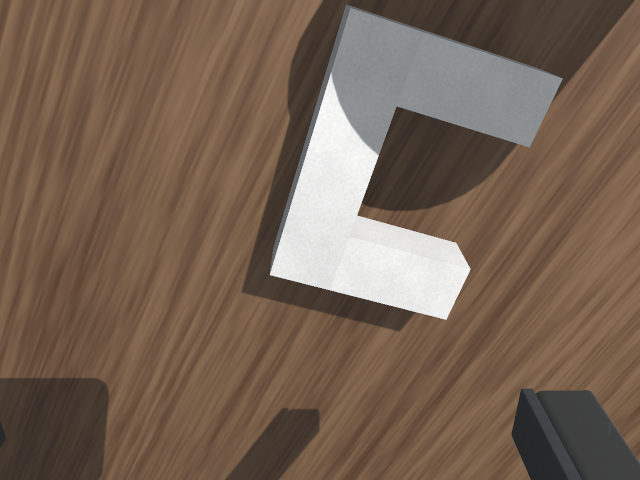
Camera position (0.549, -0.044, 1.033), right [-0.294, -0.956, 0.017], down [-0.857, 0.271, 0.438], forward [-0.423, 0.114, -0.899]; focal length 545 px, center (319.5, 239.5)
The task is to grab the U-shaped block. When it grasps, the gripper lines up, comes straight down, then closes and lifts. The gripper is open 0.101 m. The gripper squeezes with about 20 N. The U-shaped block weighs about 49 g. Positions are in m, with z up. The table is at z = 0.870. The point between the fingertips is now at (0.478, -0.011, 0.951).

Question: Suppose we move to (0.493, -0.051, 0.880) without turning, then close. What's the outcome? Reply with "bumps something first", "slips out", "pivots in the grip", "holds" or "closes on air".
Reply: holds
